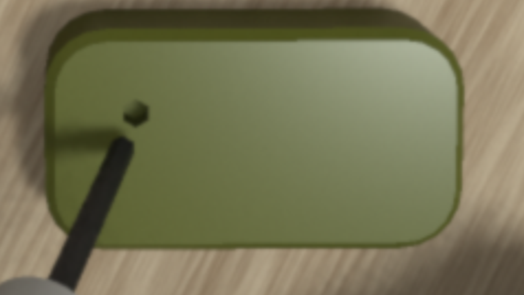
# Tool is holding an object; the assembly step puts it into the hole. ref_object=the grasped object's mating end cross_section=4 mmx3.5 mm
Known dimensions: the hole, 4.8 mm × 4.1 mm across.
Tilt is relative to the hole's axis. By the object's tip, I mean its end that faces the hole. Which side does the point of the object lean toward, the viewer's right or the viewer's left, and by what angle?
The viewer's right, 17°
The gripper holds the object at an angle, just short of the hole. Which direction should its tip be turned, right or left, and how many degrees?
Left, 17 degrees
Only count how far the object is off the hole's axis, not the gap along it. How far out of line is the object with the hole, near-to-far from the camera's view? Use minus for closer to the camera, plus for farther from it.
+4 mm
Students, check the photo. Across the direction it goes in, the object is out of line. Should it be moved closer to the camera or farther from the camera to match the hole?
Closer
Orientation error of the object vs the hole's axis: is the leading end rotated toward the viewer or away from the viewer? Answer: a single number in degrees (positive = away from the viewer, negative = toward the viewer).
-7
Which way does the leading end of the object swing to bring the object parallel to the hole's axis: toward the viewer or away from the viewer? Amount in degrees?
7 deg away
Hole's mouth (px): (135, 113)
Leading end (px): (123, 146)
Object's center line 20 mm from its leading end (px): (93, 213)
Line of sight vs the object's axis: 31 deg
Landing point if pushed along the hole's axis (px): (123, 141)
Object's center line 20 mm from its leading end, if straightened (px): (130, 194)
